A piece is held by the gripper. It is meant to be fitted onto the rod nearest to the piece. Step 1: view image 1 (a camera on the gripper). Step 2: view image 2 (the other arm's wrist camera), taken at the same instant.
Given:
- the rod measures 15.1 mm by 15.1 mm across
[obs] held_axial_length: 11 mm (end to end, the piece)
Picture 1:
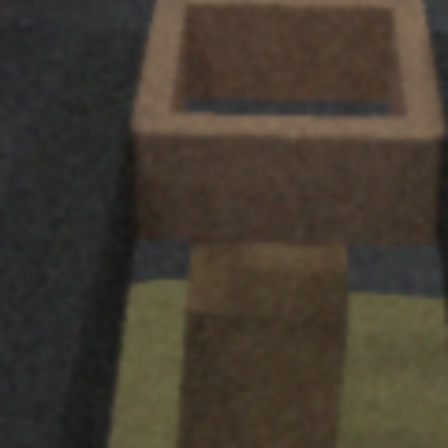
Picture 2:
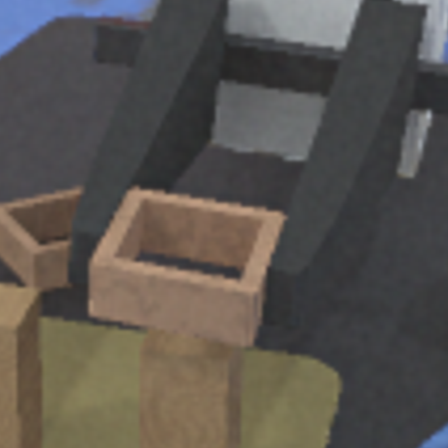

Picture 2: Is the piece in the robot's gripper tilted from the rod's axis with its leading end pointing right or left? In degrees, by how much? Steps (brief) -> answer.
Leading end at (185, 290)
10 mm back along its center line: (189, 241)
If it were straight, that would be at (186, 239)
The difference has a component of 2.8 px right
At about 6.08 px/mm, that's 2.8 / 6.08 = 0.5 mm
Its tail end leans asin(0.5 / 10) = 3° that way, so its leading end points left
So: 3° left
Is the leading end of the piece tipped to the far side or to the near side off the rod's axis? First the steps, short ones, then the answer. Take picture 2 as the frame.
If it were straight, the piece would be seen about 61° from end-on
It's seen about 57° from end-on
Its tail end leans 61 - 57 = 4° to the near side, so its leading end points to the far side
So: Far side
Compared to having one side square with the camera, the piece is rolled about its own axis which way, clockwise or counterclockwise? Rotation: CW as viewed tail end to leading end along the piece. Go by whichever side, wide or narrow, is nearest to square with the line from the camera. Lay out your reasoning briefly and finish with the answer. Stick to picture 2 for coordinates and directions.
Across its leading end, its midline runs from (107, 276) to (266, 306)
Square to the camera, that would run from (105, 283) to (267, 298)
So it's rolled about 10° clockwise
So: Clockwise
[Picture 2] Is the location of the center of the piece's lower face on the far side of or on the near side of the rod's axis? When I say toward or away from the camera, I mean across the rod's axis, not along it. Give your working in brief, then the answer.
Picture 2: leading end at (185, 290), rod at (193, 333)
Picture 1: leading end at (287, 158), rod at (268, 260)
Let g be the gap along the axis, d the offset away from picture 2's camera, and s the offset to the right in picture 2
s ≈ -1.5 mm
In picture 2 it looks 7.3 mm out along the axis: 0.86 g + 0.51 d = 7.3
In picture 1 it looks 9.3 mm out along the axis: 0.78 g - 0.61 d - 0.15 s = 9.3
Solving: g = 9.8 mm, d = -2.3 mm
So: Near side
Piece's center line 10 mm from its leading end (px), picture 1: (288, 63)
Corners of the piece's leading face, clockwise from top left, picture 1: (158, 82), (417, 87), (441, 248), (131, 242)
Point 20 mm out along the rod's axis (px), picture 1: (284, 79)
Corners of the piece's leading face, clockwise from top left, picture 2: (127, 238), (280, 265), (251, 349), (87, 316)
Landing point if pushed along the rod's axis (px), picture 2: (184, 339)
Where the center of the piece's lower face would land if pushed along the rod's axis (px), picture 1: (279, 244)
